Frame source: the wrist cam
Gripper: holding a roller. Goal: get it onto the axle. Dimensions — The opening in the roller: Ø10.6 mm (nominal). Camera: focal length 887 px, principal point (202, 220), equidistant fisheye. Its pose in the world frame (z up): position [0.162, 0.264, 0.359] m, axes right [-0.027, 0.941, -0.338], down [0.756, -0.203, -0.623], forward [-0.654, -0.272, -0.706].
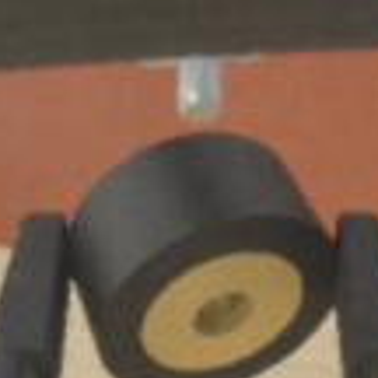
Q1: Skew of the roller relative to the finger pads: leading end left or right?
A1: Left
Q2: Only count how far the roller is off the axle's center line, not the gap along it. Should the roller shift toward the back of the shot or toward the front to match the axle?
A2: Toward the front
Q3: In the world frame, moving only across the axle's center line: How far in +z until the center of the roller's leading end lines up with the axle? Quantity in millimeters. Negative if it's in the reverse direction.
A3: 2.5
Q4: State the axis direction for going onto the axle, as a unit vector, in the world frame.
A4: [-1.00, -0.01, 0.07]
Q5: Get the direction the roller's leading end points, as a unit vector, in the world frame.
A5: [-0.93, -0.36, 0.05]
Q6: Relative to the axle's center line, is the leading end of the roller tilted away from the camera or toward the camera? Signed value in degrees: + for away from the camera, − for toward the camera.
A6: 9
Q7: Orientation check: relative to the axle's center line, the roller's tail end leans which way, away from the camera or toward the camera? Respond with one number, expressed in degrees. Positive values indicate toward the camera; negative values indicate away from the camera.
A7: 9
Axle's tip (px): (200, 112)
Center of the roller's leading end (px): (181, 226)
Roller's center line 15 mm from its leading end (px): (209, 285)
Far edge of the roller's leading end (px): (187, 302)
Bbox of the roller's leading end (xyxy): [64, 129, 292, 309]
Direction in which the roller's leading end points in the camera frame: [-0.33, -0.66, 0.68]
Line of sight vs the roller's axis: 47°
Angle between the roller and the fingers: 20°
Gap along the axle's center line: 24.7 mm
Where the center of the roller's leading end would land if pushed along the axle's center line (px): (182, 125)
